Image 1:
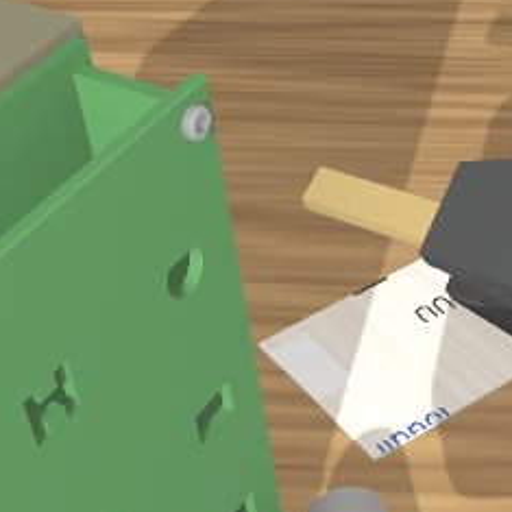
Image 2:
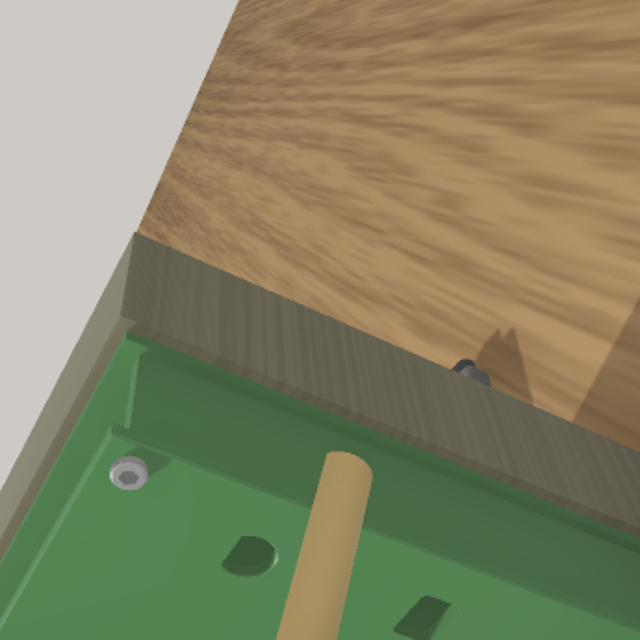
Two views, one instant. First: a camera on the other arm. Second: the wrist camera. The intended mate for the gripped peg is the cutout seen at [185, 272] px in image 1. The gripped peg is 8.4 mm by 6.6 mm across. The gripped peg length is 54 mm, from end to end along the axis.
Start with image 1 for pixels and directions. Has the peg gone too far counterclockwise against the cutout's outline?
Yes

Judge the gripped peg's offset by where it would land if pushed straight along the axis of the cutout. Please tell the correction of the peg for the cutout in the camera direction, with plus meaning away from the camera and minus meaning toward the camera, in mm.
-20.9 mm

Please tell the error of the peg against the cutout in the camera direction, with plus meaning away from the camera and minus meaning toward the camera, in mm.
+20.9 mm

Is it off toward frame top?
Yes

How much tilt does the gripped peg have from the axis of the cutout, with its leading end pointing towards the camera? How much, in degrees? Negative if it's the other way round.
-17
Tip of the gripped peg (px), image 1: (318, 188)
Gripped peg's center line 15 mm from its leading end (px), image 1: (376, 207)
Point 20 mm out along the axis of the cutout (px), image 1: (283, 307)
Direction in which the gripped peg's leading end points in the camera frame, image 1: [-0.74, -0.31, 0.59]
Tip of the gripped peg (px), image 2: (343, 472)
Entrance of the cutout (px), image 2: (247, 557)
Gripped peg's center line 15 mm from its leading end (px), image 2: (322, 554)
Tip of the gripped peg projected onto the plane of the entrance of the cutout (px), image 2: (338, 433)
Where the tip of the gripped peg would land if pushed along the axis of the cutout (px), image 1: (279, 176)
